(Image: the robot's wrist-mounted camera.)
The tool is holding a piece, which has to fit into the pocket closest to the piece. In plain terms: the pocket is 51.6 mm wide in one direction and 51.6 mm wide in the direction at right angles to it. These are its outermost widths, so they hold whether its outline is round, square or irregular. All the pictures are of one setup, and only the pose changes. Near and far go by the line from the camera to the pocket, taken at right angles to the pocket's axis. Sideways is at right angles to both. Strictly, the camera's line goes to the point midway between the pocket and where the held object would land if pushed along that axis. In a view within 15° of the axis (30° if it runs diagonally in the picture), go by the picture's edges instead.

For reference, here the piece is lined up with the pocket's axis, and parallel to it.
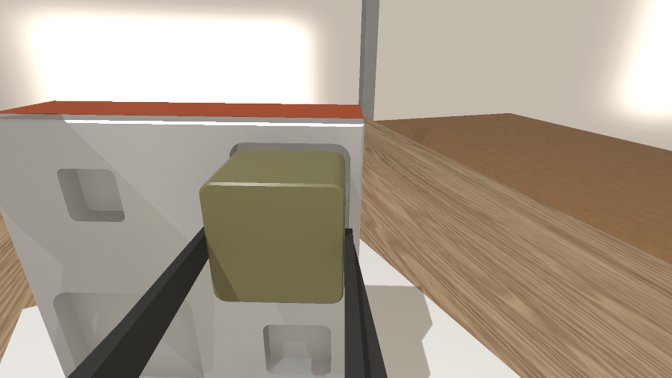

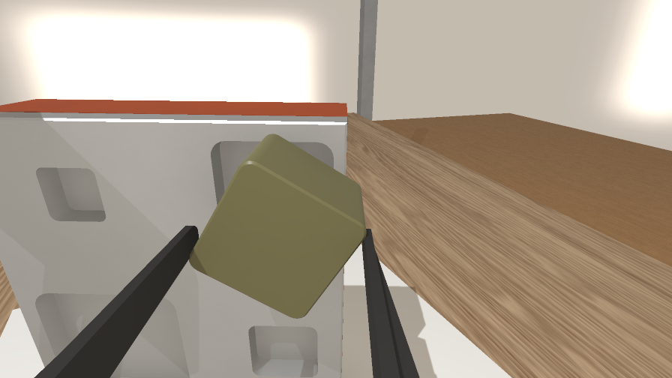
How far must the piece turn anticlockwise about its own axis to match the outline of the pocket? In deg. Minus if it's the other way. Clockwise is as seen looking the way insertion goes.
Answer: 31.7

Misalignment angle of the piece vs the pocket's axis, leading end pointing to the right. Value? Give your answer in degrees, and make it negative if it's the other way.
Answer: 0.3

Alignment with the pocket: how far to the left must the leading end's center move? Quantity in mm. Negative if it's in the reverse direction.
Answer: 7.2

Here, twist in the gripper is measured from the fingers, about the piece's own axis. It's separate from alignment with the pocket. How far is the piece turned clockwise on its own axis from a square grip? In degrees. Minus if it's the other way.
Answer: 31.7

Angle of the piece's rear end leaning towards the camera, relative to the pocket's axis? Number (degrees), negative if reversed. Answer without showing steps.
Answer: 0.2

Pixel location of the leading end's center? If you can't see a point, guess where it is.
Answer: (291, 202)

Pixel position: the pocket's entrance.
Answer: (274, 198)

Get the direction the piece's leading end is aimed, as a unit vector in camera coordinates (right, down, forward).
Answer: [0.02, -0.37, 0.93]

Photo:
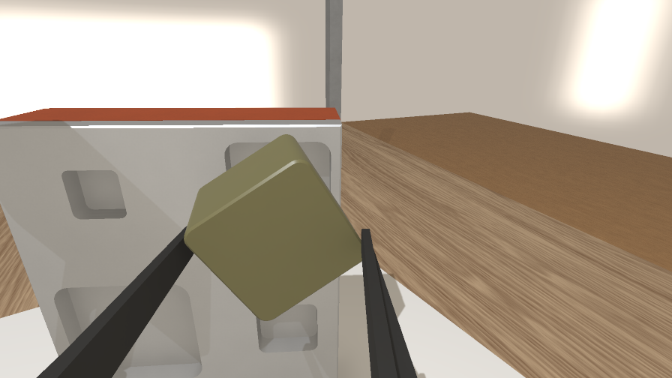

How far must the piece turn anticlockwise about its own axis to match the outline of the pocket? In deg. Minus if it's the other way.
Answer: -31.0

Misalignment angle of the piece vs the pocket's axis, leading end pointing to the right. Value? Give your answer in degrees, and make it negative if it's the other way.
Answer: -9.1

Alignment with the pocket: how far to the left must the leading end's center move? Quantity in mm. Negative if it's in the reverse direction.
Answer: -1.9

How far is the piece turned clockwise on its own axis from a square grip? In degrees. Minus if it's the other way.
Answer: -31.1

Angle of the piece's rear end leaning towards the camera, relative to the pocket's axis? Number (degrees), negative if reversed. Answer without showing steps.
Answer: 2.7

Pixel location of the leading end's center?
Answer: (273, 203)

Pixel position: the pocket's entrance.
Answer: (280, 191)

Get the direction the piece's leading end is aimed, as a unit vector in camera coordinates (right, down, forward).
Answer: [-0.24, -0.36, 0.90]

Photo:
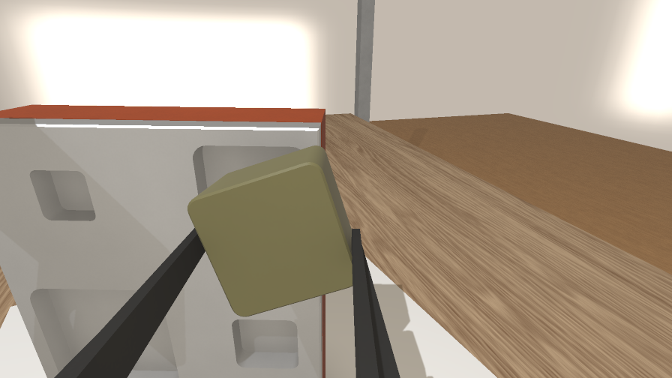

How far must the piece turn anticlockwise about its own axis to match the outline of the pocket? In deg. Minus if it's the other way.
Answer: -18.5

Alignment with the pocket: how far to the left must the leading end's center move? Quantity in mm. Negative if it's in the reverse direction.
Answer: 16.4

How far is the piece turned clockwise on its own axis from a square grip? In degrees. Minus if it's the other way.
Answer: -18.6

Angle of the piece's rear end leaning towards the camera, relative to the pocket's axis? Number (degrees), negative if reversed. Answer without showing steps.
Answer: 6.8

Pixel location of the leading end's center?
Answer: (289, 209)

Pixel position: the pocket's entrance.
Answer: (253, 199)

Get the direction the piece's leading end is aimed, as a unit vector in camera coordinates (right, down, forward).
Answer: [0.00, -0.26, 0.96]

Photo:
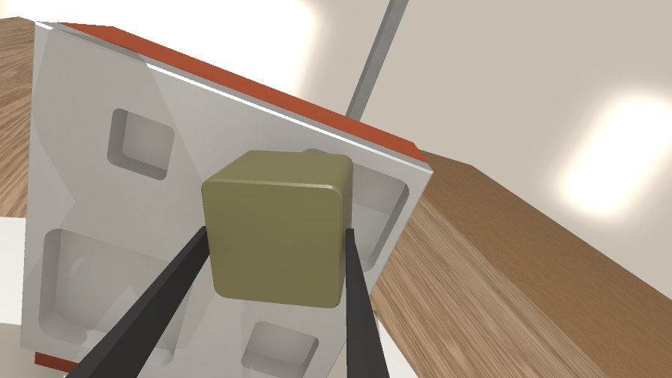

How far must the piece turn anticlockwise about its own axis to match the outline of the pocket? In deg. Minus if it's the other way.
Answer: -20.3

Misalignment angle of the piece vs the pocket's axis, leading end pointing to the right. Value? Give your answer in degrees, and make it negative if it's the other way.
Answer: 6.8

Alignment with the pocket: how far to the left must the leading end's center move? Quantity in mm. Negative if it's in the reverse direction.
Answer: -18.2

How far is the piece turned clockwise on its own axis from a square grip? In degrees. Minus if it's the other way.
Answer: 0.1

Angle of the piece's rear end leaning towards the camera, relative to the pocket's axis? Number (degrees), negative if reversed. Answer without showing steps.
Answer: 0.6

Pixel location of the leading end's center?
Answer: (298, 203)

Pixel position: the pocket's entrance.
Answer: (338, 215)

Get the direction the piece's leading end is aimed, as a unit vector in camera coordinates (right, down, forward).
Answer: [0.13, -0.35, 0.93]
